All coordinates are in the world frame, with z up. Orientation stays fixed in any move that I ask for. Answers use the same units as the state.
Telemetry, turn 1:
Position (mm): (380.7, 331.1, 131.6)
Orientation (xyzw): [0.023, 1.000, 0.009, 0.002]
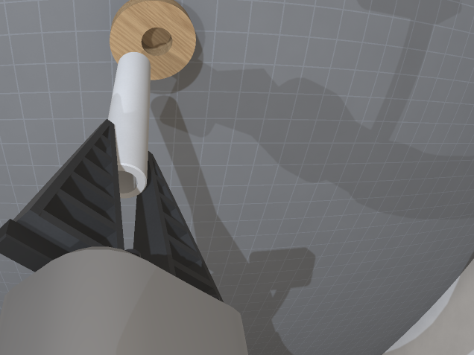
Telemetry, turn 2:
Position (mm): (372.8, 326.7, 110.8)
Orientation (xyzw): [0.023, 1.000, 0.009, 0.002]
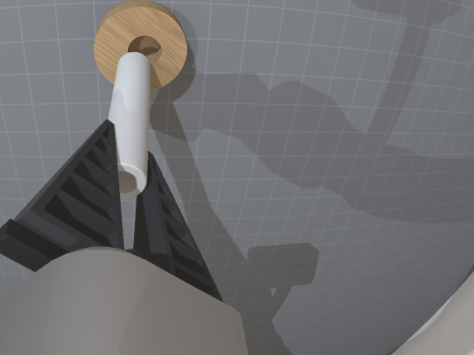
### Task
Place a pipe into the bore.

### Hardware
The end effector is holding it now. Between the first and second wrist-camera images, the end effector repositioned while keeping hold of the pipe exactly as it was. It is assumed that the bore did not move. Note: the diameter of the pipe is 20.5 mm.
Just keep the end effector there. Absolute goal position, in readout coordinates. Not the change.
(372.8, 326.7, 110.8)
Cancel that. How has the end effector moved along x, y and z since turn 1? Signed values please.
(-7.9, -4.4, -20.8)
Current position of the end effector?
(372.8, 326.7, 110.8)
